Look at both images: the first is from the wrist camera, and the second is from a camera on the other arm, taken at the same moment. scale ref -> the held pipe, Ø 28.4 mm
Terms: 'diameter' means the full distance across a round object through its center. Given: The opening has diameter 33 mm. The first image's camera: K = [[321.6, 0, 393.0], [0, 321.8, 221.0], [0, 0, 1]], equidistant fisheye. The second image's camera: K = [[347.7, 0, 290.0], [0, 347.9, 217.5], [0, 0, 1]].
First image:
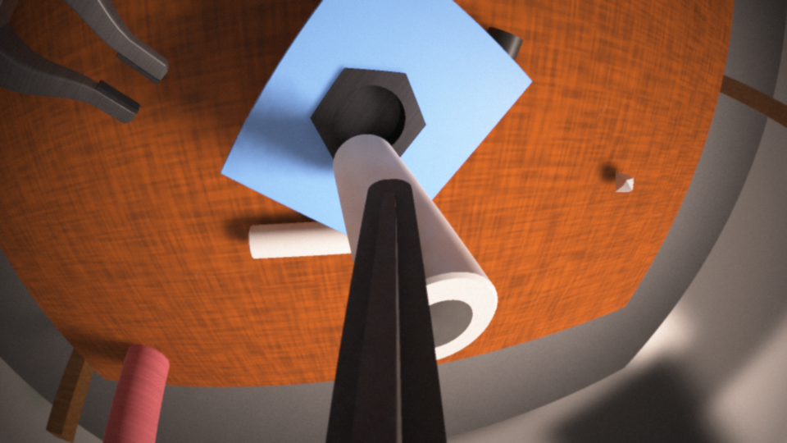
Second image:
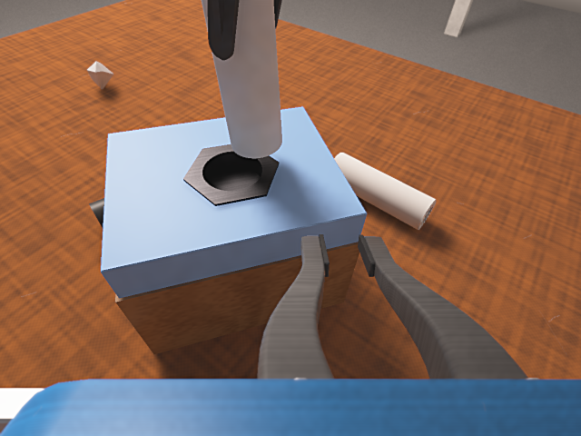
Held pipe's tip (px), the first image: (365, 165)
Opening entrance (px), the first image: (370, 120)
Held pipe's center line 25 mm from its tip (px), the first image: (376, 189)
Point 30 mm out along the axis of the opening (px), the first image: (381, 144)
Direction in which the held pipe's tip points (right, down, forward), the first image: [-0.24, -0.51, 0.82]
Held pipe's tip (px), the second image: (256, 141)
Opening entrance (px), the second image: (232, 170)
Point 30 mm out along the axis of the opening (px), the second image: (226, 123)
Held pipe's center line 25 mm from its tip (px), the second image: (251, 100)
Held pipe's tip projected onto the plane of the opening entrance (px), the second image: (257, 157)
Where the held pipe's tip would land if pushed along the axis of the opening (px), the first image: (362, 155)
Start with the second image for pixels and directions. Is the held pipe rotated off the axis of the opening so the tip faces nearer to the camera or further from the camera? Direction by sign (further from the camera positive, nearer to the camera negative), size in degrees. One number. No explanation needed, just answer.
+1
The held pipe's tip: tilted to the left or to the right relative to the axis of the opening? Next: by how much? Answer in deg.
4 degrees right
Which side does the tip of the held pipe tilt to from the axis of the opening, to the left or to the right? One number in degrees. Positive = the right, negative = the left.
+4
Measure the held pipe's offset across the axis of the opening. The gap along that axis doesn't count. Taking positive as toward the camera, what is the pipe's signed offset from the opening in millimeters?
-9.3 mm
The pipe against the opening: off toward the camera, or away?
away
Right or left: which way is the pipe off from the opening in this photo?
It's off to the right.
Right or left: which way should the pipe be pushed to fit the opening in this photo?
It should be pushed to the left.
